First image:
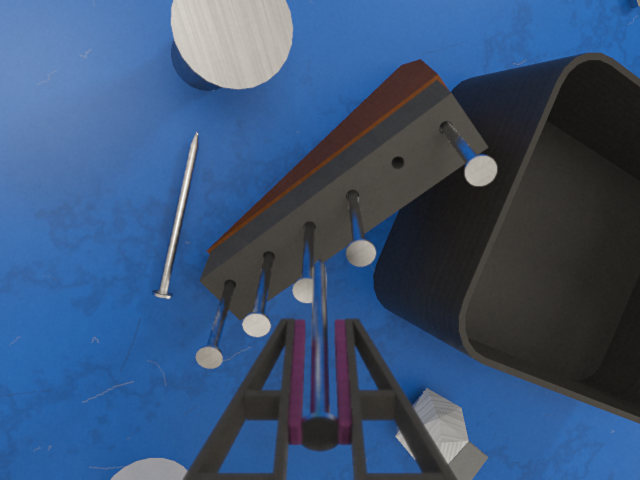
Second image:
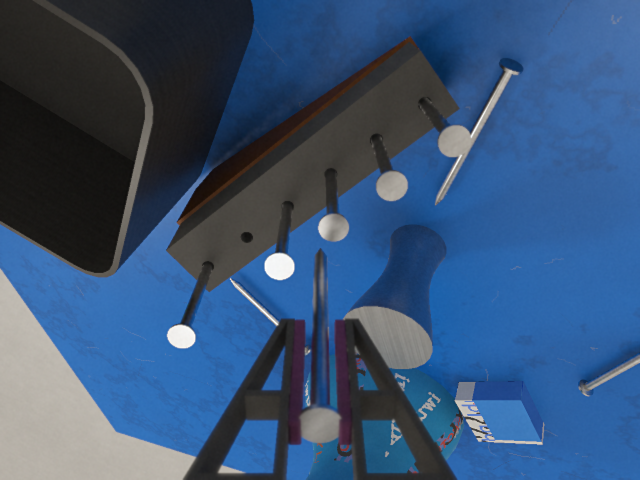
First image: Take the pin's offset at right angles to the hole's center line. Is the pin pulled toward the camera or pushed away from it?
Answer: pushed
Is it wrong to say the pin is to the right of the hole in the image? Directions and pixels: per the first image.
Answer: Yes
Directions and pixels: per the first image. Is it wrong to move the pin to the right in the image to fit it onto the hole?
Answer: No
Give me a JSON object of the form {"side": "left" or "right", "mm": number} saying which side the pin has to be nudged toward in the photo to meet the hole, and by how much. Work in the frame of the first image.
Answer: {"side": "right", "mm": 28.3}
